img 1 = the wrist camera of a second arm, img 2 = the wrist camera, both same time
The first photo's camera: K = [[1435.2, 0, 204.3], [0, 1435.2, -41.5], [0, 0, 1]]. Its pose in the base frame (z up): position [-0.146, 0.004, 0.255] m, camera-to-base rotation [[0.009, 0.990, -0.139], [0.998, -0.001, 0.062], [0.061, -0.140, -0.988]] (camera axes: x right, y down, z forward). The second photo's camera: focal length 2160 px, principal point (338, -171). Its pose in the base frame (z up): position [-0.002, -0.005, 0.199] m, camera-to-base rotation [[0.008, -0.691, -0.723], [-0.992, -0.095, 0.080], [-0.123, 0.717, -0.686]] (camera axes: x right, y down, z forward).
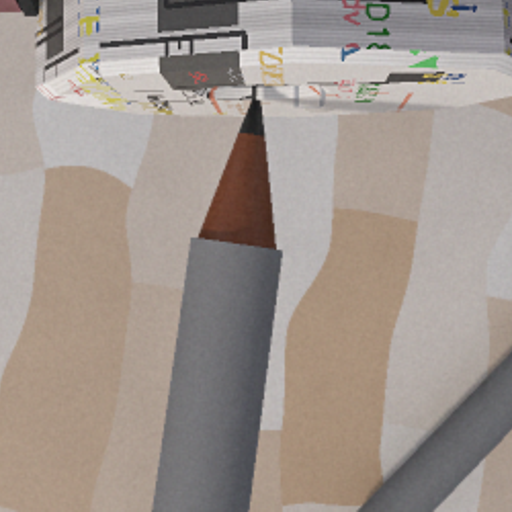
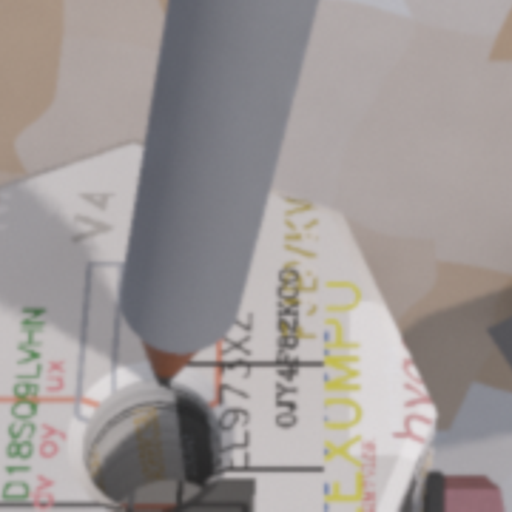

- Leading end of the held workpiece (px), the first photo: (256, 99)
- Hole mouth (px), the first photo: (261, 92)
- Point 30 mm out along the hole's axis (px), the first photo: (268, 429)
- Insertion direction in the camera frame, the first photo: [-0.01, -0.98, 0.20]
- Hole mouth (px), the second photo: (151, 437)
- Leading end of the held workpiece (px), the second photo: (162, 381)
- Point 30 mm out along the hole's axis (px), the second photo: (120, 240)
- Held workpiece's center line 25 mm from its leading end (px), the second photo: (196, 219)
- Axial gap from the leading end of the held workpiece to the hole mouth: 0 mm
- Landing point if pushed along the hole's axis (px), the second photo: (162, 382)
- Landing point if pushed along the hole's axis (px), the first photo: (256, 97)
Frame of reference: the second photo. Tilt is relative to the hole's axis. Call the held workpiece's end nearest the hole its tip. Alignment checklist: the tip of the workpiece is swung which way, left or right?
left
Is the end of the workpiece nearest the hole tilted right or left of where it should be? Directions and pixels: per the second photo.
left
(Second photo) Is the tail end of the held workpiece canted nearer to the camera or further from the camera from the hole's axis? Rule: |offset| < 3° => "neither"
neither
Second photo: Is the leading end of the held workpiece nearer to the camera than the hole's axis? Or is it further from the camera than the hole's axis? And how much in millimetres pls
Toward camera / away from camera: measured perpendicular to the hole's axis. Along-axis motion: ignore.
4 mm further
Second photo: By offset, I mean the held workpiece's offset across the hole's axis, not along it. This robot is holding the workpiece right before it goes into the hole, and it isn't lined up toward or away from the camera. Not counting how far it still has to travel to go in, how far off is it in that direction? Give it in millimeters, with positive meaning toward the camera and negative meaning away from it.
-4 mm
